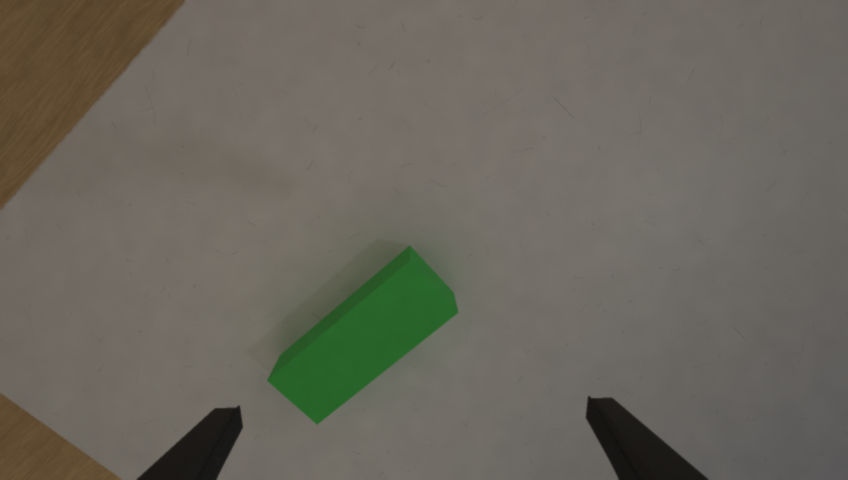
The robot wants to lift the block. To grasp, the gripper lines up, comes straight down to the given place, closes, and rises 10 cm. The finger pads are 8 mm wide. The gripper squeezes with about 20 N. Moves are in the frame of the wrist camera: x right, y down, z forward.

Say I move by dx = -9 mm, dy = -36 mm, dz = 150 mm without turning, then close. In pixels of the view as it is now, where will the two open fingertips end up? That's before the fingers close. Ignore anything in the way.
(322, 266) and (489, 263)

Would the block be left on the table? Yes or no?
Yes
